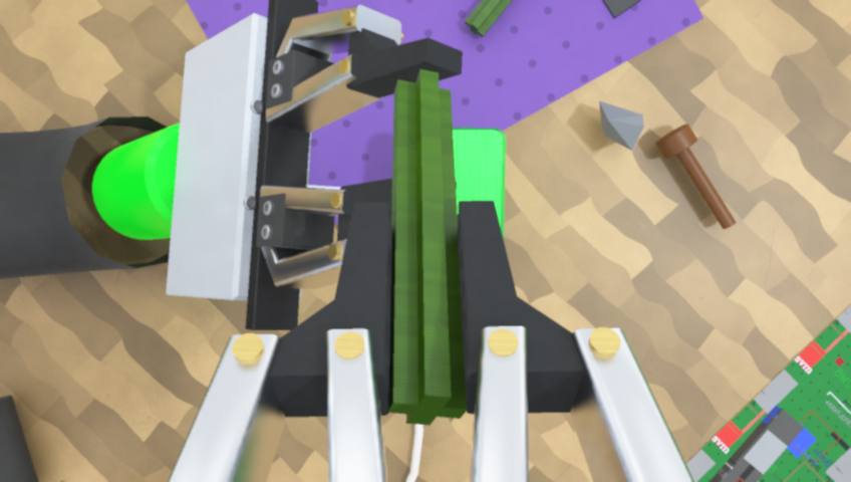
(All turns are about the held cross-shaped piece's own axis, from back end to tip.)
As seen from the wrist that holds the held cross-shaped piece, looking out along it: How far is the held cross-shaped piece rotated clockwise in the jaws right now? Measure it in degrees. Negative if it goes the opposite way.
16
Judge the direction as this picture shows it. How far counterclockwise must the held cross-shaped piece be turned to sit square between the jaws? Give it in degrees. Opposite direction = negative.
16
